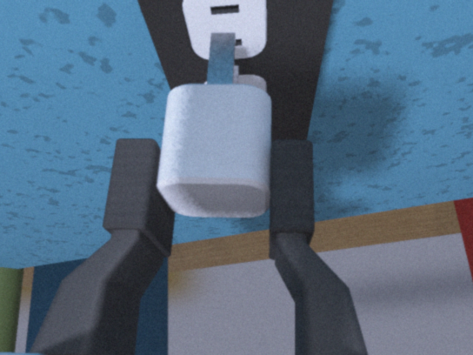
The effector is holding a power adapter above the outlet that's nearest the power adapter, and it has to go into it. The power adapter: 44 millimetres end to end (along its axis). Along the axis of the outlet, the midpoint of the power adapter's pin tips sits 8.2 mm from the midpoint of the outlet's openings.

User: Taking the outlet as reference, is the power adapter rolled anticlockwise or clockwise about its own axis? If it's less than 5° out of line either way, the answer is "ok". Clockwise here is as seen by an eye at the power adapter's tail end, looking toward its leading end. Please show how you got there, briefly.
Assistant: Across its leading end, its midline runs from (214, 51) to (237, 51)
Matched to the outlet, that would run from (214, 51) to (237, 51)
So it's rolled about 0°
So: ok
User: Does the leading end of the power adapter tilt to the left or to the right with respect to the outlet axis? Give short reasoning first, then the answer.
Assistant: Leading end at (225, 51)
30 mm back along its center line: (219, 148)
If it were straight, that would be at (231, 149)
The difference has a component of 11.8 px to the left
At about 4.01 px/mm, that's 11.8 / 4.01 = 2.9 mm
Its tail end leans asin(2.9 / 30) = 6° that way, so its leading end points to the right
So: Right
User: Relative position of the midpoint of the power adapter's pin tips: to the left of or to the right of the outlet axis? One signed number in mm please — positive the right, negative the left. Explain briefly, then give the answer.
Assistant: Leading end at (225, 51), outlet at (227, 27)
Gap along the axis ≈ 8.2 mm
Pushed straight in, it lands at (224, 26)
Its miss has a component of 2.7 px to the left
Scale that way ≈ 3.56 px/mm
Offset = 2.7 / 3.56 = 0.8 mm
So: -0.8
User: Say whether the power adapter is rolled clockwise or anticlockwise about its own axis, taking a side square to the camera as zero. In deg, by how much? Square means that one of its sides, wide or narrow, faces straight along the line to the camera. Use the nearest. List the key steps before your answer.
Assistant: Across its leading end, its midline runs from (214, 51) to (237, 51)
Square to the camera, that would run from (214, 49) to (237, 52)
So it's rolled about 8° anticlockwise
So: 8° anticlockwise
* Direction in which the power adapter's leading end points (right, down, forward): [0.03, -0.94, 0.35]
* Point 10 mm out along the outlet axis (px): (228, 56)
